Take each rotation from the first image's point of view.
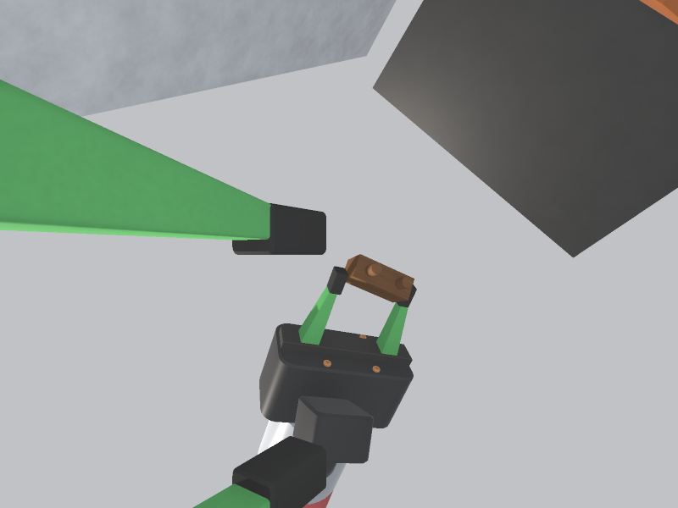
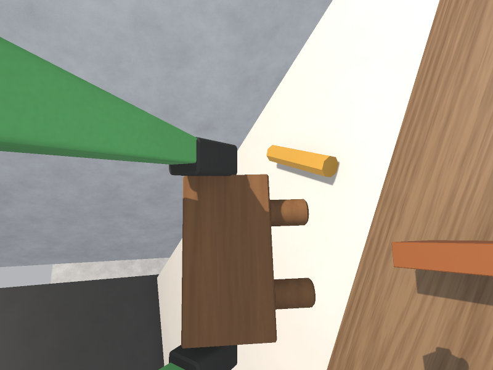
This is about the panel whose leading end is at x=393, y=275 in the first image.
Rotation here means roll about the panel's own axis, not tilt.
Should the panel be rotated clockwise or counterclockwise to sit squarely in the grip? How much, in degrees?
11.8° counterclockwise
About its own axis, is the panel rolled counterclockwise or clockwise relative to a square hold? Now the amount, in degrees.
11.8° clockwise
